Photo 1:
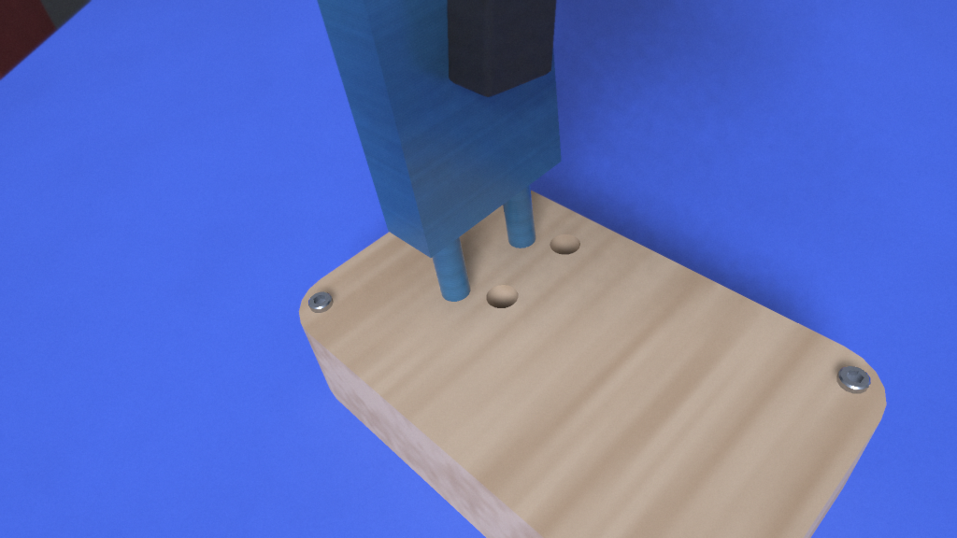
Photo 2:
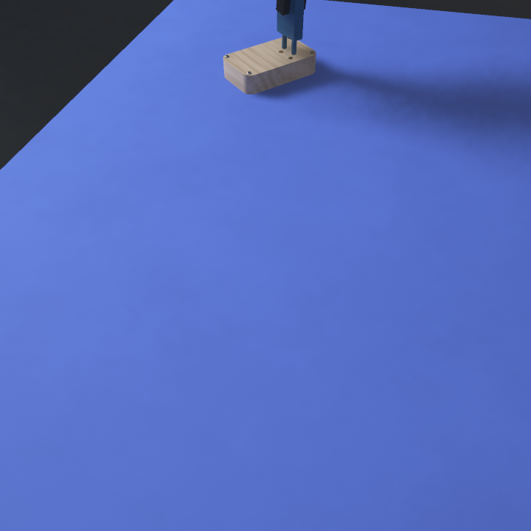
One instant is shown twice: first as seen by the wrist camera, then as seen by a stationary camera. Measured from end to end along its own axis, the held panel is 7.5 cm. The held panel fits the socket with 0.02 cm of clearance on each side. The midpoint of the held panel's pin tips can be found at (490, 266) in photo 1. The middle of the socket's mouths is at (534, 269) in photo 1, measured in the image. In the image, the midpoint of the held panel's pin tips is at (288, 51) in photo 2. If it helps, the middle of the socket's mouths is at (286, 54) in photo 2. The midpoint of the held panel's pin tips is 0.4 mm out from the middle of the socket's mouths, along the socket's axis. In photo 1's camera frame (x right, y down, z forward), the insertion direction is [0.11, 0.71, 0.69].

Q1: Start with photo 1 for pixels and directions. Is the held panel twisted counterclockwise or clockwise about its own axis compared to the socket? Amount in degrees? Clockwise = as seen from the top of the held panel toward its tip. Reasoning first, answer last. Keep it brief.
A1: Across its tip, its midline runs from (446, 301) to (531, 234)
Matched to the socket, that would run from (446, 301) to (530, 233)
So it's rolled about 1° clockwise
Final answer: 1 degree clockwise
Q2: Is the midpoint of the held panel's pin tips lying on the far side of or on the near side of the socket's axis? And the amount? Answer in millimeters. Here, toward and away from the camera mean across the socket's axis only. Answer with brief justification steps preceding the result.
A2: Photo 1: tip at (490, 266), socket at (534, 269)
Photo 2: tip at (288, 51), socket at (286, 54)
Let g be the gap along the axis, d the offset away from photo 1's camera, and s the offset to the right in photo 1
s ≈ -7.9 mm
In photo 1 it looks 1.1 mm out along the axis: 0.71 g + 0.7 d + 0.03 s = 1.1
In photo 2 it looks 2.6 mm across the axis (right is positive): 0.99 d - 0.14 s = 2.6
Solving: g = 0.4 mm, d = 1.5 mm
Final answer: 1.5 mm to the far side
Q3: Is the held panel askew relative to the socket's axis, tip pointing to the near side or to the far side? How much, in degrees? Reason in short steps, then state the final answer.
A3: If it were straight, the held panel would be seen about 46° from end-on
It's seen about 47° from end-on
Its top leans 47 - 46 = 1° to the far side, so its tip points to the near side
Final answer: 1 degree to the near side
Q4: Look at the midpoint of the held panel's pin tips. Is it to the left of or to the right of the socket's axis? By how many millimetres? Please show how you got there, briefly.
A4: Tip at (490, 266), socket at (534, 269)
Gap along the axis ≈ 0.4 mm
Pushed straight in, it lands at (490, 267)
Its miss has a component of 43.6 px left
Scale that way ≈ 5.55 px/mm
Offset = 43.6 / 5.55 = 7.9 mm
Final answer: 7.9 mm left
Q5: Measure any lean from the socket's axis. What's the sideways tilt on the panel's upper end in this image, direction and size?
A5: Left, 2°
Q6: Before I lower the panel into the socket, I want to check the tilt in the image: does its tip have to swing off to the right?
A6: No
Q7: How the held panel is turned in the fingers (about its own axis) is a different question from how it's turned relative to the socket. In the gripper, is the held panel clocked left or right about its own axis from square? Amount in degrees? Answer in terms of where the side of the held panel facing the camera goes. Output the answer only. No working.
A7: 0 degrees
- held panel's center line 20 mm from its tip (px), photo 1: (474, 177)
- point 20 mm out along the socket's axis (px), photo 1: (528, 179)
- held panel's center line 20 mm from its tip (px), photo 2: (289, 31)
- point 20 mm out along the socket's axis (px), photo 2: (286, 35)
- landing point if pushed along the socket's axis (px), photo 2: (288, 51)
